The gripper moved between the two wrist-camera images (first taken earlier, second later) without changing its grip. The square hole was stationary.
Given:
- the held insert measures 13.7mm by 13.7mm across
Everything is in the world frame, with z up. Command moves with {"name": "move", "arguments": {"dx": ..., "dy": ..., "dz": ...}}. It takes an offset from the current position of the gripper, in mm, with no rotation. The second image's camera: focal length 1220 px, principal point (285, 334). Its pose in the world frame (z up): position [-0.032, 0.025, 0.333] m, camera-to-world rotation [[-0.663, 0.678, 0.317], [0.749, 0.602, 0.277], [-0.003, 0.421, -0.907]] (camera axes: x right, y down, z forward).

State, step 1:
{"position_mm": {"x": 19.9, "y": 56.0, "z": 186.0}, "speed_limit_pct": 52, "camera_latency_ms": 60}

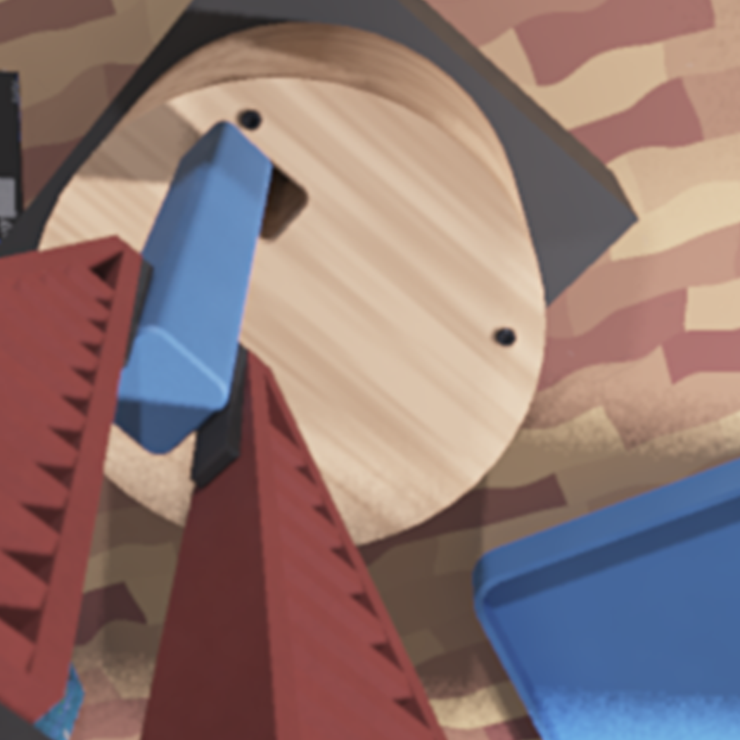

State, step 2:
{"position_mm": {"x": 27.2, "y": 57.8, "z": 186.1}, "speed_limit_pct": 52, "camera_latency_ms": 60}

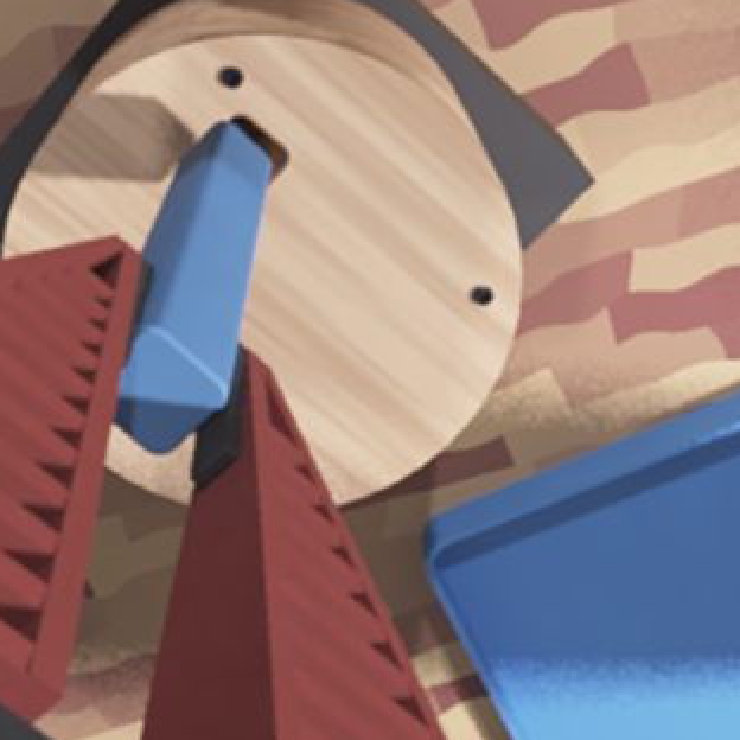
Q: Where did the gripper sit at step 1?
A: {"x": 19.9, "y": 56.0, "z": 186.0}
